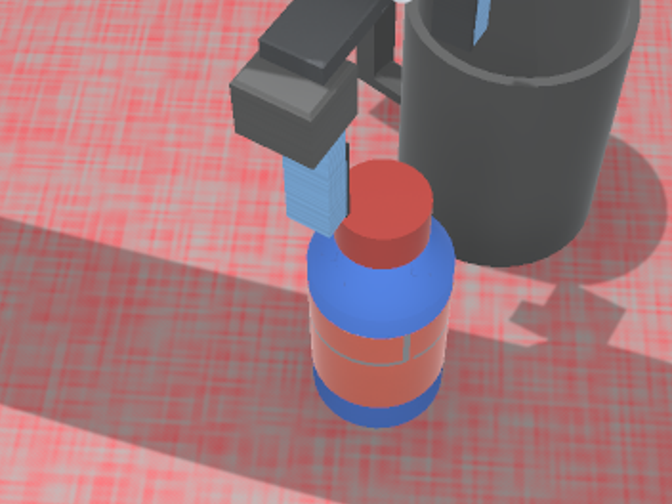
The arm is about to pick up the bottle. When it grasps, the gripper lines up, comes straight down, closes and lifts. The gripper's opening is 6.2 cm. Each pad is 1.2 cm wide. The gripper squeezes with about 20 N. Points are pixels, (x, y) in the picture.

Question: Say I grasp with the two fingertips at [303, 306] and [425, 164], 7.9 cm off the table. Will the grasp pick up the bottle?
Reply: Yes.
